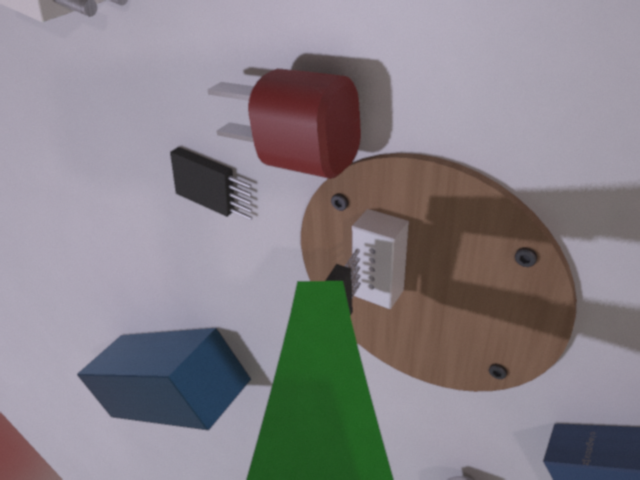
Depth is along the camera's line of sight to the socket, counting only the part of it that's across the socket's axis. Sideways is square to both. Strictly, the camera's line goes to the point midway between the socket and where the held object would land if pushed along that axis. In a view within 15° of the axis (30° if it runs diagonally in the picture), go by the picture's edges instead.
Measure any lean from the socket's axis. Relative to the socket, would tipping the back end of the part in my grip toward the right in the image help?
No

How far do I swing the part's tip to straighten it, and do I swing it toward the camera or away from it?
3.1°, away from the camera

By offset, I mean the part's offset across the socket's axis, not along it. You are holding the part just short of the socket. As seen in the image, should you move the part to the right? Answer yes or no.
Yes

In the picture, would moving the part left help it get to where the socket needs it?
No

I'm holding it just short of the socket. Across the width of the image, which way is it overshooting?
To the left.
